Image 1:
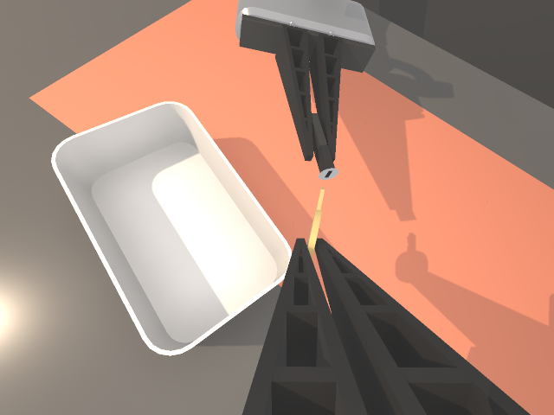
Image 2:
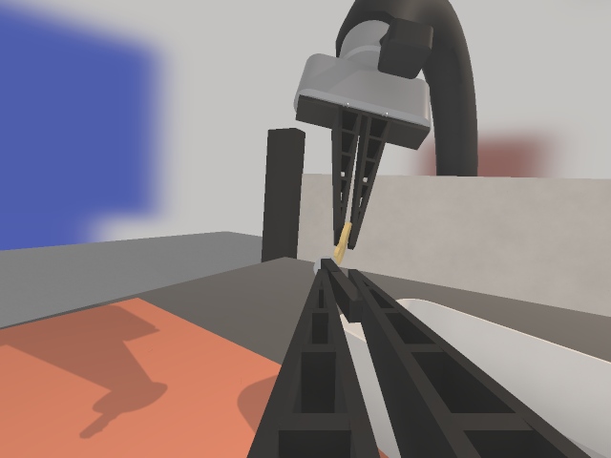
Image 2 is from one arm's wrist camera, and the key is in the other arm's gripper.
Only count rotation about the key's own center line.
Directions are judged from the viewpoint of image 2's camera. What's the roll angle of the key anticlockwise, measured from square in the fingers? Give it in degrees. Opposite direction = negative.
1
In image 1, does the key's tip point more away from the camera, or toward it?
away
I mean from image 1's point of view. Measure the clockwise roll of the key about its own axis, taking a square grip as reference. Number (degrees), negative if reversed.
1
